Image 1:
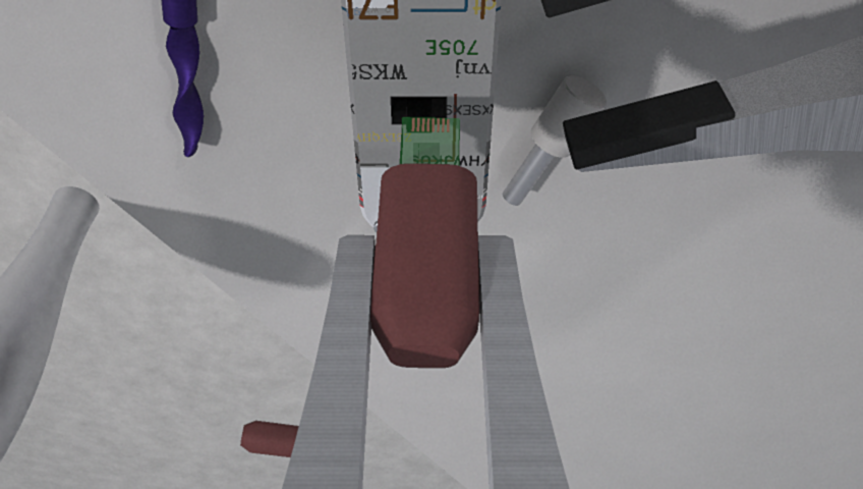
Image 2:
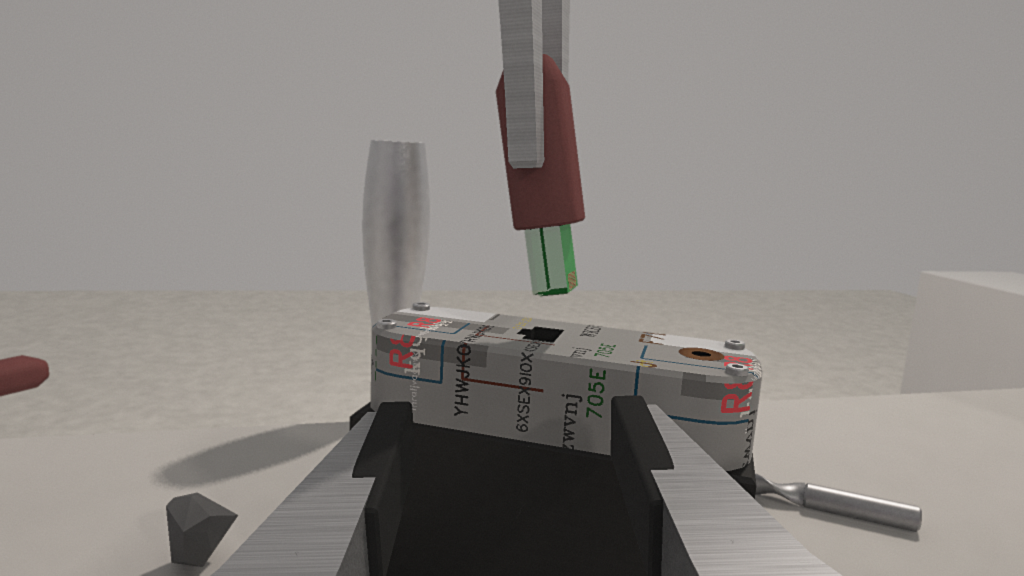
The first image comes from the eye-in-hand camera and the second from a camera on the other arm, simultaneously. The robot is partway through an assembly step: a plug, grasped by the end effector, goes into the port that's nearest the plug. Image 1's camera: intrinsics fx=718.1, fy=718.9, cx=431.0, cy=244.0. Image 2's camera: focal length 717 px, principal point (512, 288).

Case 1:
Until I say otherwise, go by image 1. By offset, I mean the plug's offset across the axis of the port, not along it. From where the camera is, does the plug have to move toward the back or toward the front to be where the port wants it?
back

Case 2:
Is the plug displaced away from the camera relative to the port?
No

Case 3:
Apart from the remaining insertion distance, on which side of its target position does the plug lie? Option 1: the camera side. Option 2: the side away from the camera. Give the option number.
1

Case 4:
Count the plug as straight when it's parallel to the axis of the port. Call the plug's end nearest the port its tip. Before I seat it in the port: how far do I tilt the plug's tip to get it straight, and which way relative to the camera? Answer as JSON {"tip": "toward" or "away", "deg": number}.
{"tip": "away", "deg": 12}

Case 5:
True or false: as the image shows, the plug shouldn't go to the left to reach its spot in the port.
False

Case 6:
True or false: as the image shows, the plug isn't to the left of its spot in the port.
True
